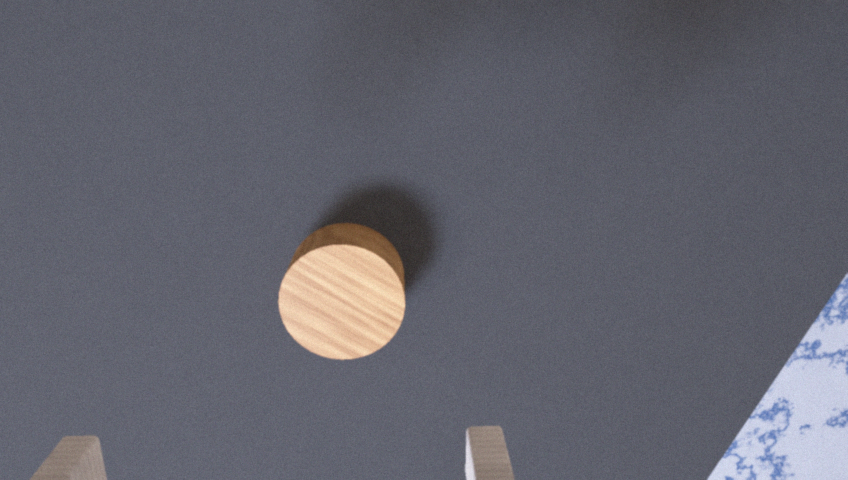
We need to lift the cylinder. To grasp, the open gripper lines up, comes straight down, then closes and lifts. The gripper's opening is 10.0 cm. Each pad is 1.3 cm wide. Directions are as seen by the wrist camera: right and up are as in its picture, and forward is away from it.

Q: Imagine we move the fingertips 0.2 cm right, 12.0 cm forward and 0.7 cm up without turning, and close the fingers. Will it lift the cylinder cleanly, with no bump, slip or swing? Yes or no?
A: No
